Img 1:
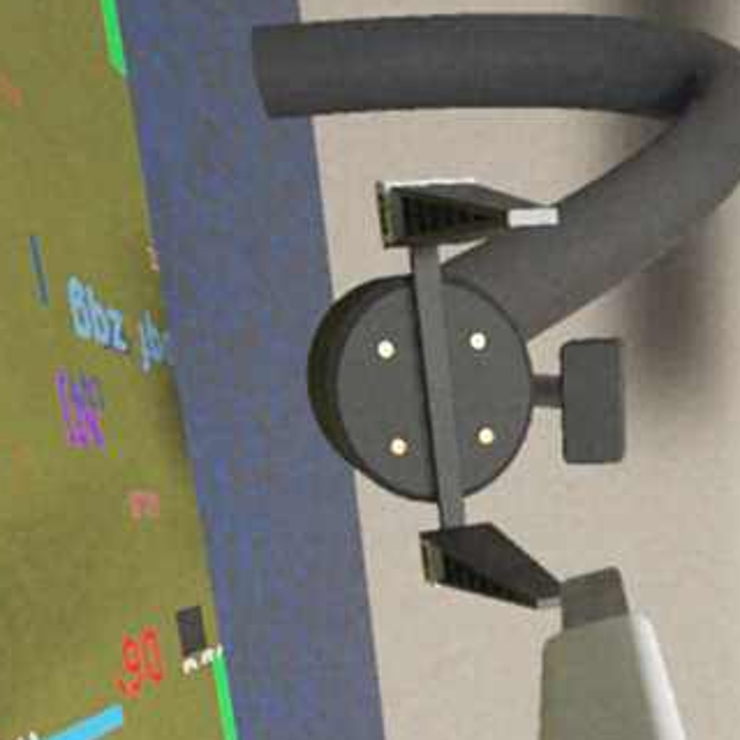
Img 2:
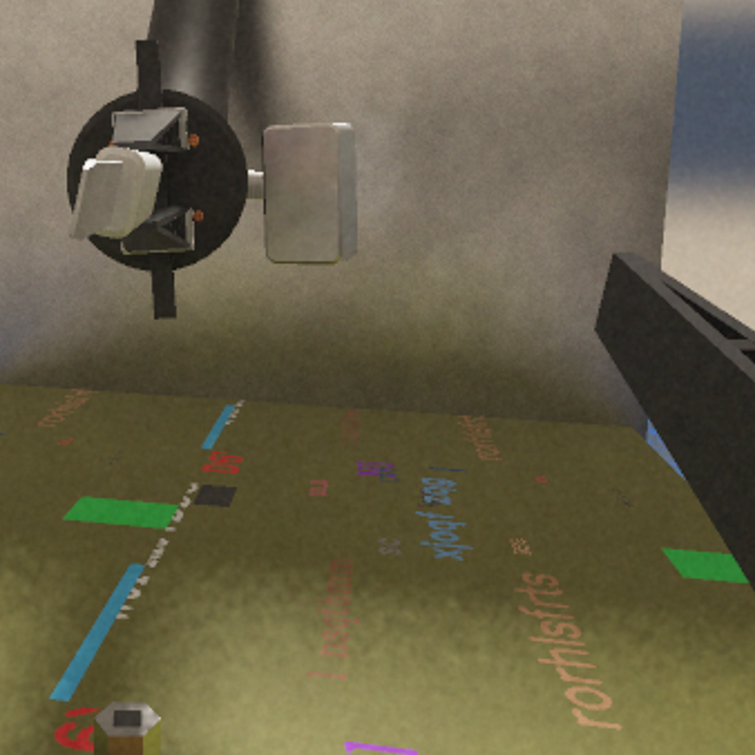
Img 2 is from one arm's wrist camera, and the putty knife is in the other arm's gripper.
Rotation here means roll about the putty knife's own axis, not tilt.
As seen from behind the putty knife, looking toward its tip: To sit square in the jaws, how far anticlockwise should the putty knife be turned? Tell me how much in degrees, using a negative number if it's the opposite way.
-16
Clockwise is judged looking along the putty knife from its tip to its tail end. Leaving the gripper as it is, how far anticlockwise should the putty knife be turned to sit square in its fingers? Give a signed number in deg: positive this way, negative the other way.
16
